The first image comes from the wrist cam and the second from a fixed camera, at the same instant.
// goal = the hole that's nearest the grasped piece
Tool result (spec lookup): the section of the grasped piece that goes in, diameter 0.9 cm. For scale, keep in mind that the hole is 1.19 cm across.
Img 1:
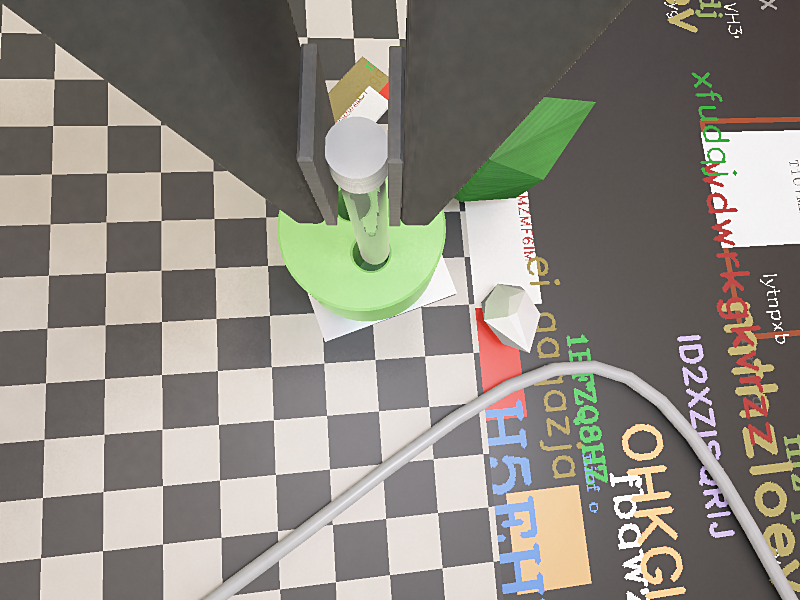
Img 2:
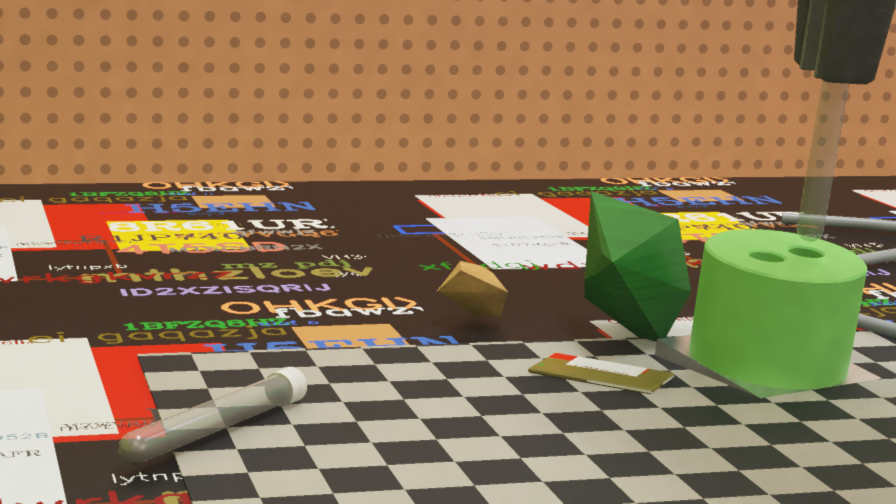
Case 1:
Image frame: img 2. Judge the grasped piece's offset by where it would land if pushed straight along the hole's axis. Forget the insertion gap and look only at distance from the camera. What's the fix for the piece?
Move it toward the camera.

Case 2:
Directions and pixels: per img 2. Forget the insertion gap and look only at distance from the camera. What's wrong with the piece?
Too far from the camera.
